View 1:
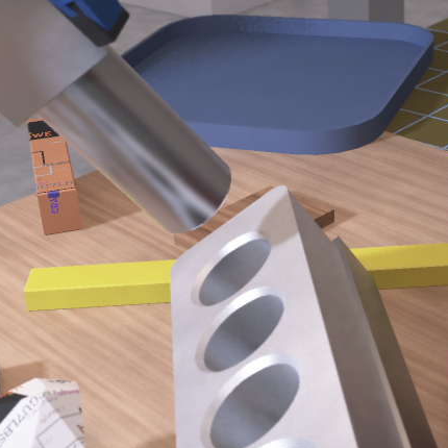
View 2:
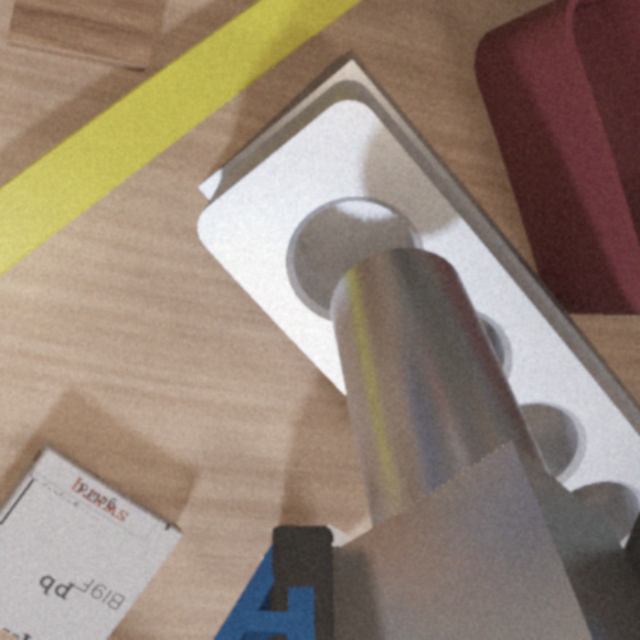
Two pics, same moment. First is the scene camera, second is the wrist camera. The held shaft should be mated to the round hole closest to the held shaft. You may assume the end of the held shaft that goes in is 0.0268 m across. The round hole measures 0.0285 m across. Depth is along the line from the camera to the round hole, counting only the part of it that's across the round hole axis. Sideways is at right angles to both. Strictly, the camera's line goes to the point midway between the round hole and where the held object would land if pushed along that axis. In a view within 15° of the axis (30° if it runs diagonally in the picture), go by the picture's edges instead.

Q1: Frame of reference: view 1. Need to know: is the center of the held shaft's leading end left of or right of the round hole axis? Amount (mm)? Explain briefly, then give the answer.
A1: Tip at (197, 198), round hole at (231, 268)
Gap along the axis ≈ 26.4 mm
Pushed straight in, it lands at (251, 259)
Its miss has a component of 21.0 px right
Scale that way ≈ 3.24 px/mm
Offset = 21.0 / 3.24 = 6.5 mm
So: Right, 6.5 mm
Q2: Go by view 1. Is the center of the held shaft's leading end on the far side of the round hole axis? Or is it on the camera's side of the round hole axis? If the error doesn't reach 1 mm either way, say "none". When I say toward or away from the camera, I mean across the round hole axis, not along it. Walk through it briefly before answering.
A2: View 1: tip at (197, 198), round hole at (231, 268)
View 2: tip at (396, 301), round hole at (355, 263)
Let g be the gap along the axis, d the offset away from view 1's camera, and s the offset to the right in view 1
s ≈ 6.5 mm
In view 1 it looks 21.9 mm out along the axis: 0.91 g + 0.42 d = 21.9
In view 2 it looks 8.0 mm across the axis (right is positive): -0.8 d + 0.6 s = 8.0
Solving: g = 26.4 mm, d = -5.1 mm
So: Camera's side
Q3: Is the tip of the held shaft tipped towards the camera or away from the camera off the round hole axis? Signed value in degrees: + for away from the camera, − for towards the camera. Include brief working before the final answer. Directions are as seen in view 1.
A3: If it were straight, the held shaft would be seen about 69° from end-on
It's seen about 57° from end-on
Its tail end leans 69 - 57 = 12° towards the camera, so its tip points away from the camera
So: 12
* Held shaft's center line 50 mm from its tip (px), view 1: (84, 90)
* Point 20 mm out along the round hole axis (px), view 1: (190, 223)
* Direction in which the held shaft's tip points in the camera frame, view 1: [0.57, 0.55, 0.61]
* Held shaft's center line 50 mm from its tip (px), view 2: (457, 490)
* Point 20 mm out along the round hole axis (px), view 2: (356, 299)
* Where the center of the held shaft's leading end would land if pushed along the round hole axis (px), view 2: (390, 253)
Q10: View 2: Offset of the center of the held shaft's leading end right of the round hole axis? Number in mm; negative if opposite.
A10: 8.1
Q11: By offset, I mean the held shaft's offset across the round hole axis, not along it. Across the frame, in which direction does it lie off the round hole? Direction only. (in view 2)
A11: right
